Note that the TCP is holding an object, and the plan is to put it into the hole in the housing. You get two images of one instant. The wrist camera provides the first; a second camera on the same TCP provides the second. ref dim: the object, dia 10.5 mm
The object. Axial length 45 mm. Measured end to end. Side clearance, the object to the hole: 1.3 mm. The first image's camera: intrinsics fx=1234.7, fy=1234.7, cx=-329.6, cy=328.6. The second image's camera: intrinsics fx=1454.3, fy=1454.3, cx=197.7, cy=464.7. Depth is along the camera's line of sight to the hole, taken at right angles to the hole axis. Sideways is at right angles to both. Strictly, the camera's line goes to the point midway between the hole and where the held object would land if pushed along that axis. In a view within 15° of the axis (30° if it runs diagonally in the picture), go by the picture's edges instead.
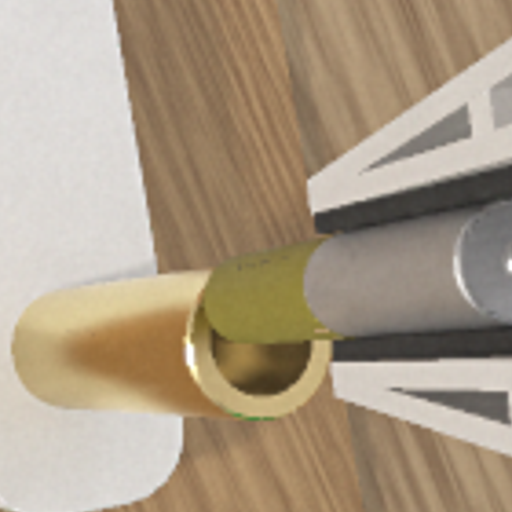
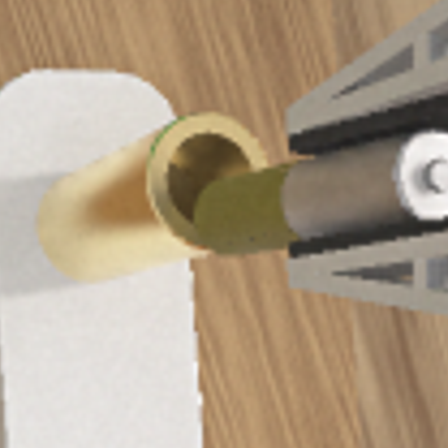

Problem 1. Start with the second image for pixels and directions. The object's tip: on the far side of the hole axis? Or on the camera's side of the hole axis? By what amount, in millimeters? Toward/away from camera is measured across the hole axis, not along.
0.0 mm

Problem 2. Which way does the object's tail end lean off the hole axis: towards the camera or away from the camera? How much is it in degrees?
away, 5 deg

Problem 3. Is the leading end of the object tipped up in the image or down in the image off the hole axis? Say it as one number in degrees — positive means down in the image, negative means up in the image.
-3

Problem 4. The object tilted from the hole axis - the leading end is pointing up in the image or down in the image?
up
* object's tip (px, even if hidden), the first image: [245, 299]
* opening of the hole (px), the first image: [261, 341]
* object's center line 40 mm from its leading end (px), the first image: [486, 266]
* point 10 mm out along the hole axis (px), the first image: [318, 338]
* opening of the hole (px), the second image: [211, 181]
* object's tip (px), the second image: [226, 218]
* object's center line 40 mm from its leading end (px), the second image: [412, 181]
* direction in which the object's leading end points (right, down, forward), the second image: [-0.50, -0.04, 0.86]
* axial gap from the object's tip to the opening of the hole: 0.7 mm
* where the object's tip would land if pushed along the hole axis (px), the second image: [224, 219]
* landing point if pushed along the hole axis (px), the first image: [242, 299]

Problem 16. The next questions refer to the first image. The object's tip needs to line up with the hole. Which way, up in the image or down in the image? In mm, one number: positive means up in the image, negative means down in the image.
-4.9

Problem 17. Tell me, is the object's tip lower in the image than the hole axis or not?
no
